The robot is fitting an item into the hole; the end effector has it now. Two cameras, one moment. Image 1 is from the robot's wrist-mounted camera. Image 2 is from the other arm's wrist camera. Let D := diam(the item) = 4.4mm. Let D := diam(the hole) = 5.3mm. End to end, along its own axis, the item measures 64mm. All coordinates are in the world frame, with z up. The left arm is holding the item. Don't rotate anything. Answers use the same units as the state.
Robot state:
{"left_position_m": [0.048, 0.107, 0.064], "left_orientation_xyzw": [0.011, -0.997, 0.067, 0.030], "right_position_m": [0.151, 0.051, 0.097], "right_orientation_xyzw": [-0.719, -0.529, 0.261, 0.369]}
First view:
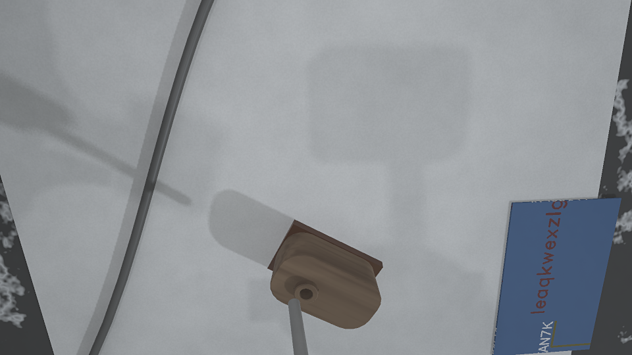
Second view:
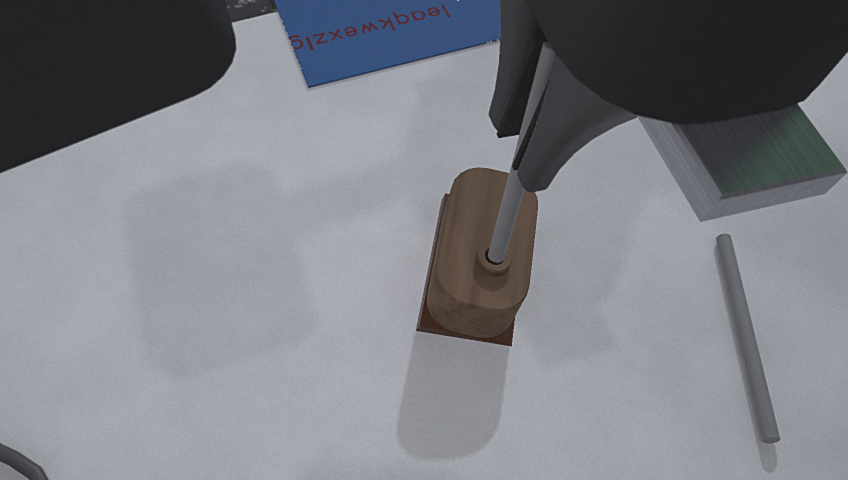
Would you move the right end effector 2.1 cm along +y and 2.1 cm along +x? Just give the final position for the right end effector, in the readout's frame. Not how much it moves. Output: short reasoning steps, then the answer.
Now at [0.151, 0.051, 0.097]
Move by [0.021, 0.021, 0.000]
x: 0.151 + 0.021 = 0.172
y: 0.051 + 0.021 = 0.072
z: 0.097 + 0.000 = 0.097
=> [0.172, 0.072, 0.097]
